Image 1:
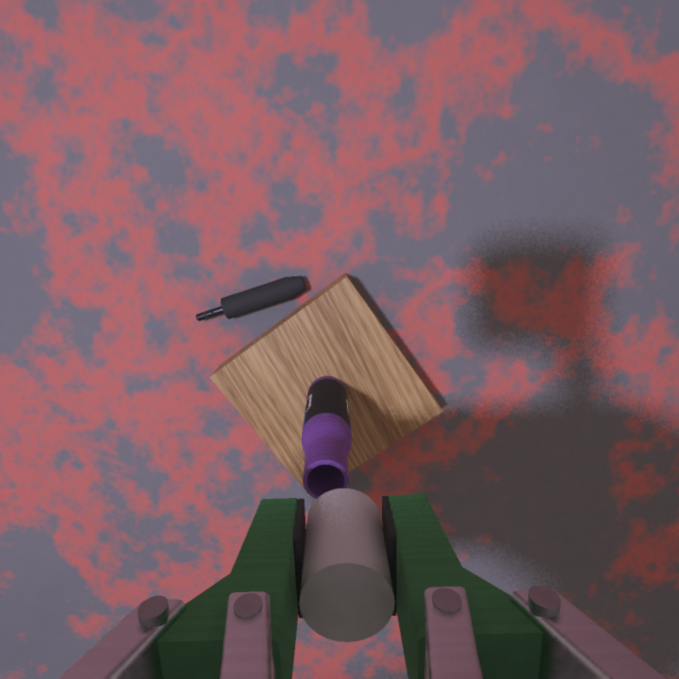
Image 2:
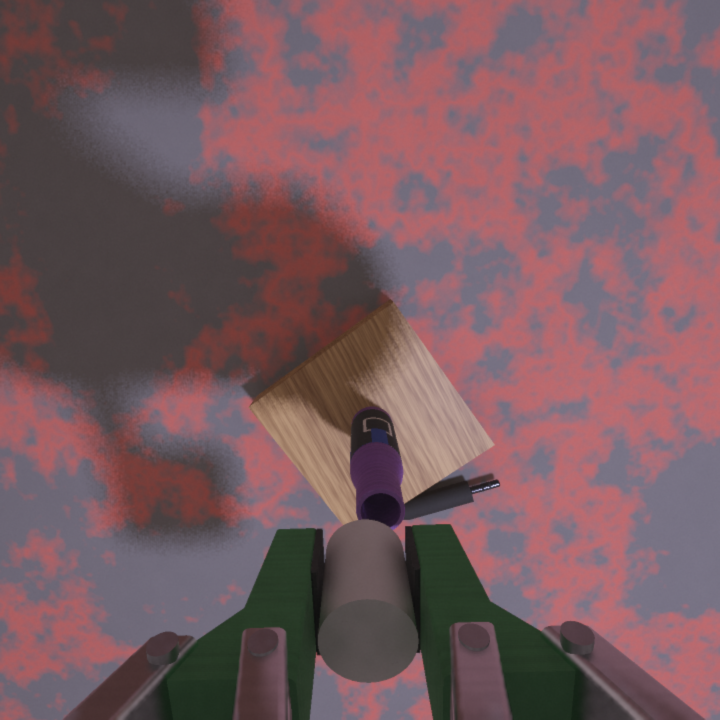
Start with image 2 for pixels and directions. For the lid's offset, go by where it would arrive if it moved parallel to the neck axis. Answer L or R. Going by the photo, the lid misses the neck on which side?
L
